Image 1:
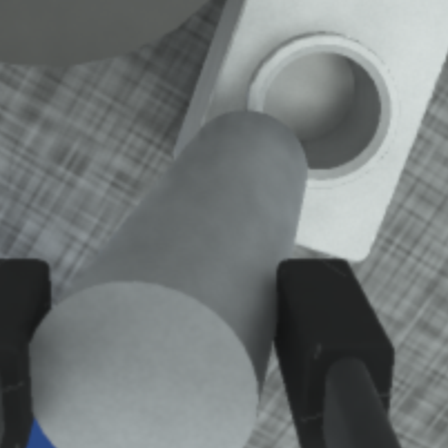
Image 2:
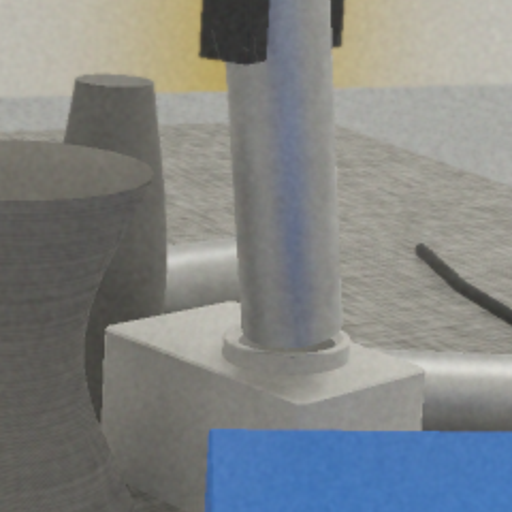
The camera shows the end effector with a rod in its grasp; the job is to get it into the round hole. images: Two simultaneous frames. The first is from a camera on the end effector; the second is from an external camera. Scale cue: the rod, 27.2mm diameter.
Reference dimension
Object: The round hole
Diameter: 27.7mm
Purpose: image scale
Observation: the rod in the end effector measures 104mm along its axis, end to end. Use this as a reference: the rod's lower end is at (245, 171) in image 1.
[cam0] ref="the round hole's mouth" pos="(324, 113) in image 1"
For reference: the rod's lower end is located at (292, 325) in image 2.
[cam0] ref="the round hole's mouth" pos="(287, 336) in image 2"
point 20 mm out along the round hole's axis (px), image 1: (340, 132)
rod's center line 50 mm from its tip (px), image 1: (211, 243)
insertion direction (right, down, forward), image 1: [0.00, -0.16, 0.99]
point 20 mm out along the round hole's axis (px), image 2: (291, 268)
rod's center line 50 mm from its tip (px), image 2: (283, 154)
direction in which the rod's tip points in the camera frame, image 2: [-0.02, 0.93, 0.36]
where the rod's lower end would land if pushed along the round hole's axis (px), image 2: (290, 359)
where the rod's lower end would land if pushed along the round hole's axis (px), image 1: (241, 160)

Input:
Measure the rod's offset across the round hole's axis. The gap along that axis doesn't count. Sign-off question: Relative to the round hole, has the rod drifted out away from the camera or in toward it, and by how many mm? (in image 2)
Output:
In toward the camera, 22 mm

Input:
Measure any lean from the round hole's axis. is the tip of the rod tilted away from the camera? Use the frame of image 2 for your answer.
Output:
yes

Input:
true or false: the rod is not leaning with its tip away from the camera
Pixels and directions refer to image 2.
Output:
false

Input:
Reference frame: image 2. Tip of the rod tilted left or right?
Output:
Right

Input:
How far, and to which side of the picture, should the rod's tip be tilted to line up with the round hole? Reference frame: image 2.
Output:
6° to the left

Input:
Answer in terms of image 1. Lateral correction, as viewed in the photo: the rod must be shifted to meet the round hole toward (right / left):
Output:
Right

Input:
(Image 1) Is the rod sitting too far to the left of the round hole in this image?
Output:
Yes
